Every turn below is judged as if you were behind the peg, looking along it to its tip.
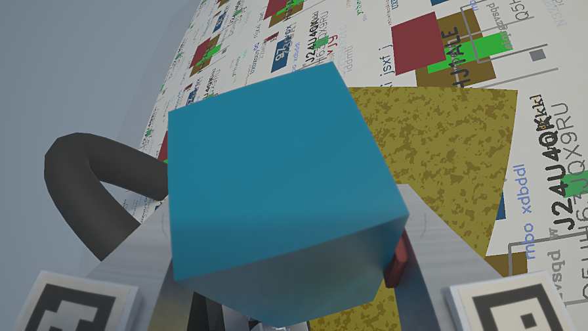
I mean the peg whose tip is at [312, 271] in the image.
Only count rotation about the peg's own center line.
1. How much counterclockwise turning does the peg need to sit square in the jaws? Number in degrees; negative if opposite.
-14
